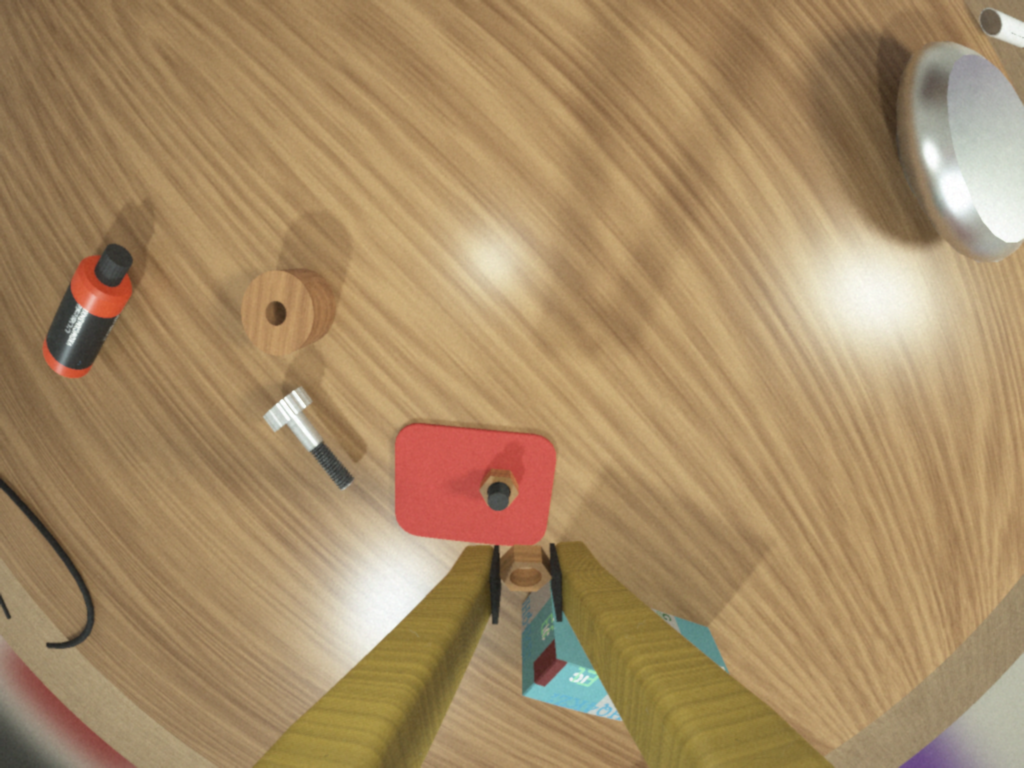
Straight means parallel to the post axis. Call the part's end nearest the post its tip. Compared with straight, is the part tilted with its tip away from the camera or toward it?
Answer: It's tilted with its tip toward the camera.
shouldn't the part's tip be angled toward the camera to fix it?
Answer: no
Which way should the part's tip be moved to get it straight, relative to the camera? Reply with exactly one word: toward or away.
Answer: away
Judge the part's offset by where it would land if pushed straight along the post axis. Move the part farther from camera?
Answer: Yes
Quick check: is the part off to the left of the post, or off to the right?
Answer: It's off to the right.
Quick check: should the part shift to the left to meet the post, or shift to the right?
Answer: It should shift to the left.
